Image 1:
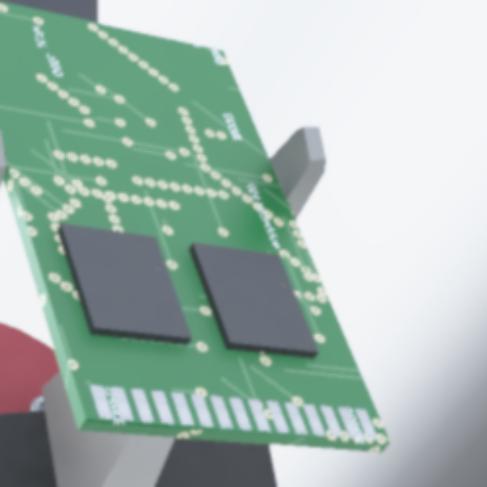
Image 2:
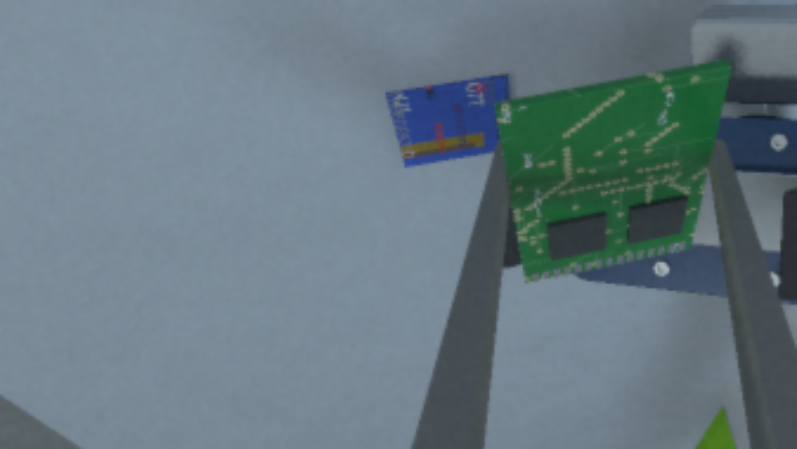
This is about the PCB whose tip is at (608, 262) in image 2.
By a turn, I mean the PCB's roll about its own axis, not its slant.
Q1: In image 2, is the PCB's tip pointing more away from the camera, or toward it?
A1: Away
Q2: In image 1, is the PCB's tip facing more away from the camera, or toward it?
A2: Toward
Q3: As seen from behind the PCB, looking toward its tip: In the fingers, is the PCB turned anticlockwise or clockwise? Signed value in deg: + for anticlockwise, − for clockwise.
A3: +13.2
